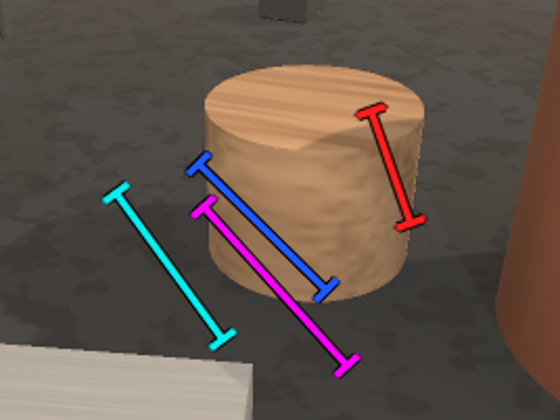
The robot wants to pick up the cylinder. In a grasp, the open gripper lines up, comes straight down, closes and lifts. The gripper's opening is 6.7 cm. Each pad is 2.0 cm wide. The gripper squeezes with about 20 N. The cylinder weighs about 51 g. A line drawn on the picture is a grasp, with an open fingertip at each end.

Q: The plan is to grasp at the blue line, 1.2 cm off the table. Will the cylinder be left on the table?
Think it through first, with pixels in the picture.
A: Open fingertips: (198, 163) and (326, 290)
Way in: clear.
The fingers overlap it by 2.8 cm from their tips.
Width at the pads: 4.9 cm
Once gripped, the pads press on it about 15° from head-on.
Weight: about 51 g
Center of mass: (309, 176), 1.8 cm horizontally from the middle of where it's gripped
The pads can hold that.
Answer: No
